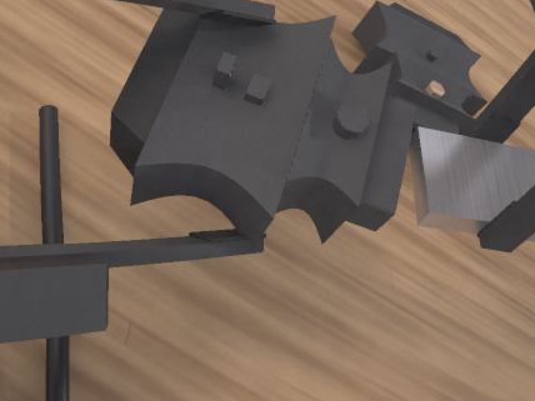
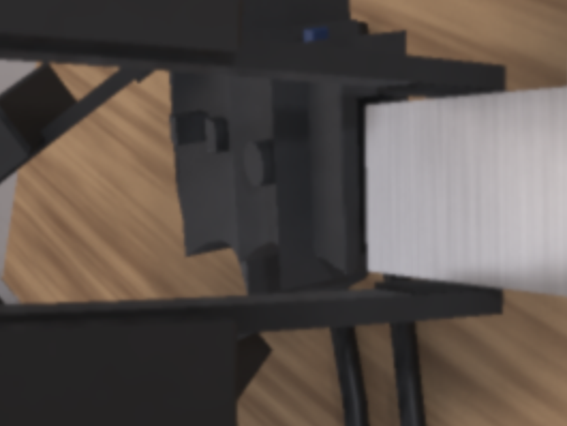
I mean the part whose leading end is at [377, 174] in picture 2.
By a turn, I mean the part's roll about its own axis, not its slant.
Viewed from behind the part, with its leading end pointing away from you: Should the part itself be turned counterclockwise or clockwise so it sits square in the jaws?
Clockwise
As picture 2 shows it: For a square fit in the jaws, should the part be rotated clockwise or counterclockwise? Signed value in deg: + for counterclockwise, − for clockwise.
29.9
